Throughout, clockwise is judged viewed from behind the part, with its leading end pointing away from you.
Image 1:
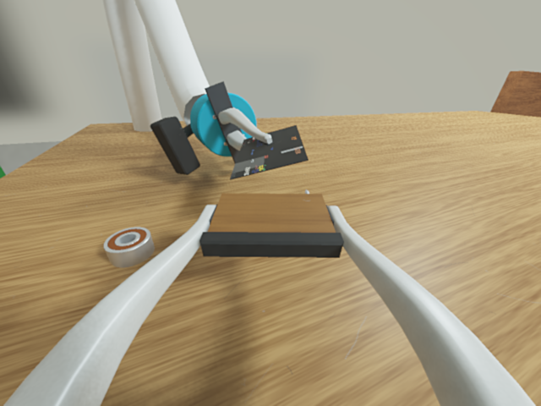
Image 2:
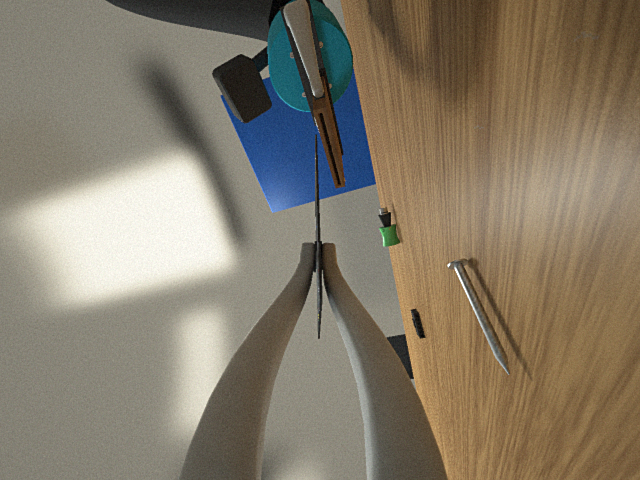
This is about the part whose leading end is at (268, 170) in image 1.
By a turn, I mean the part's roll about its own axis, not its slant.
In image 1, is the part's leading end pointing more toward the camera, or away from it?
Toward

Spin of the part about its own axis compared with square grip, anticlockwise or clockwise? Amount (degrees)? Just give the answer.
0°
